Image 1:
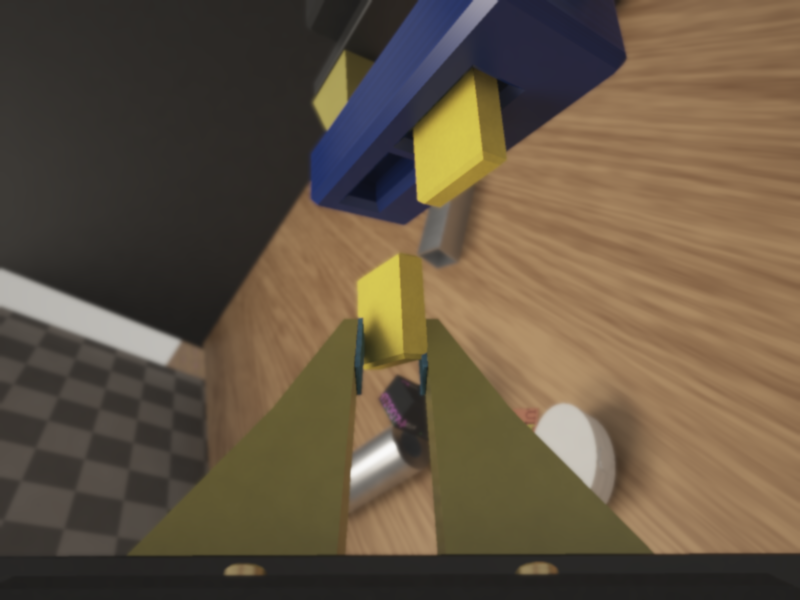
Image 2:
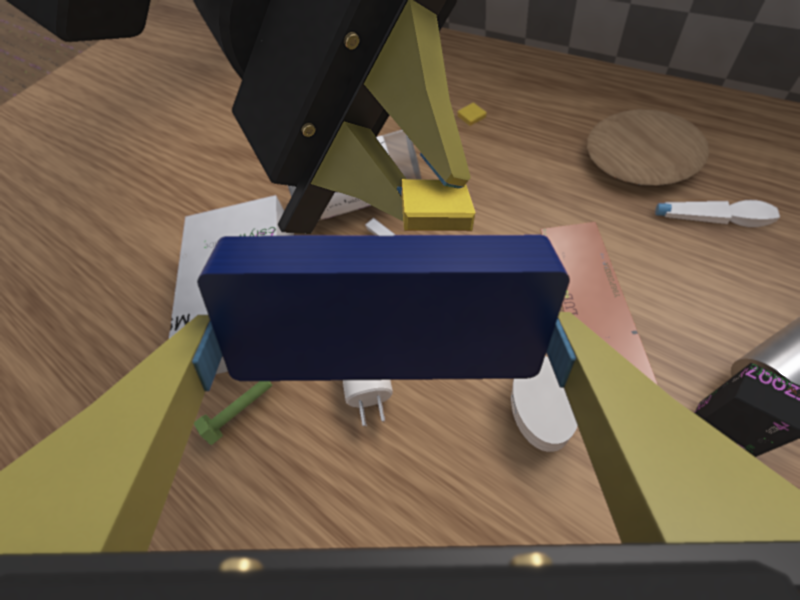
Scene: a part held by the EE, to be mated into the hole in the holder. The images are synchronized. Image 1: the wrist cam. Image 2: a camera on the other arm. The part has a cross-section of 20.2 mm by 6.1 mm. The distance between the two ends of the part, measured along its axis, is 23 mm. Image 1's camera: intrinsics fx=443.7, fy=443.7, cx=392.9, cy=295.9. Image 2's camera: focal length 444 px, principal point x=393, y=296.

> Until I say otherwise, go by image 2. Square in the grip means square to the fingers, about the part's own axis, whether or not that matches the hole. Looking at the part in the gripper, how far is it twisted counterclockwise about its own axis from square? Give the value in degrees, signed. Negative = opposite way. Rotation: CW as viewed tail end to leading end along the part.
-30

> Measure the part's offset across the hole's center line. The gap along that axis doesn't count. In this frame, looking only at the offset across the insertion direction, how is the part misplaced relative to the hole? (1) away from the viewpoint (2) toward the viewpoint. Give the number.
2

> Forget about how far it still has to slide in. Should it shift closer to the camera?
No
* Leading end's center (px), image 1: x=387, y=266
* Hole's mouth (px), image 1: x=383, y=186
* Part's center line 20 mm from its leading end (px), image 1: x=390, y=349
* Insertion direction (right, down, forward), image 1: [-0.04, -0.96, 0.28]
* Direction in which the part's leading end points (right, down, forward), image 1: [-0.04, -0.96, 0.28]
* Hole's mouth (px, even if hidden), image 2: x=459, y=276
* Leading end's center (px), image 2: x=439, y=223
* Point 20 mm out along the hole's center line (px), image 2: x=450, y=233
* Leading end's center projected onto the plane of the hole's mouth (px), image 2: x=448, y=272
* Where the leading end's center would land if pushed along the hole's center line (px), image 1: x=383, y=180
